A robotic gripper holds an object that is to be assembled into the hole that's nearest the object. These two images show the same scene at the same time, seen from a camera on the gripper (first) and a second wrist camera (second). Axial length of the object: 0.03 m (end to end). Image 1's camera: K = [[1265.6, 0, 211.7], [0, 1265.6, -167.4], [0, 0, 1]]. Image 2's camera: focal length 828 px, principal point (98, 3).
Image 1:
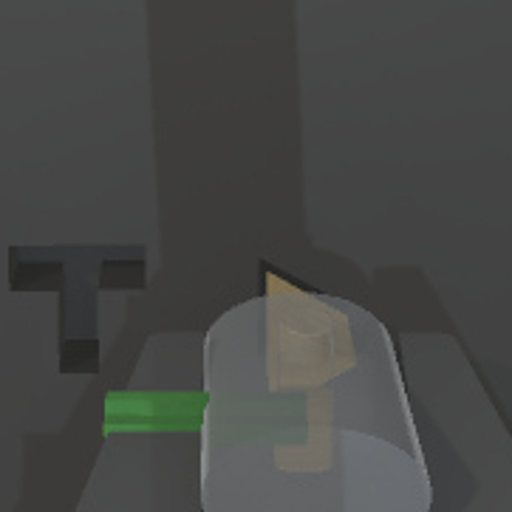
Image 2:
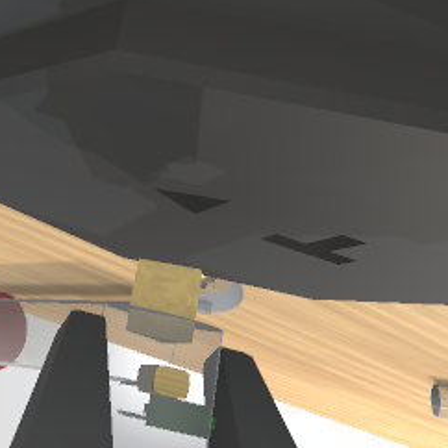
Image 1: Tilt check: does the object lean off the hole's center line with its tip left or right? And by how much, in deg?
1° right

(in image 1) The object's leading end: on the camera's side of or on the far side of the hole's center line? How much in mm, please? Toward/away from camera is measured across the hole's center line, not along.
4.1 mm to the camera's side

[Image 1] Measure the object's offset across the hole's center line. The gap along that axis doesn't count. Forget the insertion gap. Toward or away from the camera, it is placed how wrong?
Too much toward the camera

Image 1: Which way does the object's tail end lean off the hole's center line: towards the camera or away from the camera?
towards

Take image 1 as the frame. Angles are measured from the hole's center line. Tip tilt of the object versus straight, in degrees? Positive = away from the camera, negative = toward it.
+2°
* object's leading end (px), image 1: (293, 314)
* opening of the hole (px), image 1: (288, 306)
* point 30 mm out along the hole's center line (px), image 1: (318, 477)
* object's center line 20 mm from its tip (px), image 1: (307, 422)
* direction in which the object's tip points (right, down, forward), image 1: [0.00, -0.10, 1.00]
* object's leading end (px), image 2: (171, 267)
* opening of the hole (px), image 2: (192, 201)
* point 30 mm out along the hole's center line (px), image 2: (155, 420)
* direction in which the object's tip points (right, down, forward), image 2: [0.20, -0.88, 0.44]
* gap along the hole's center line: 9.3 mm
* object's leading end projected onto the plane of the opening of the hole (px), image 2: (182, 206)
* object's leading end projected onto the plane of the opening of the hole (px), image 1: (285, 271)
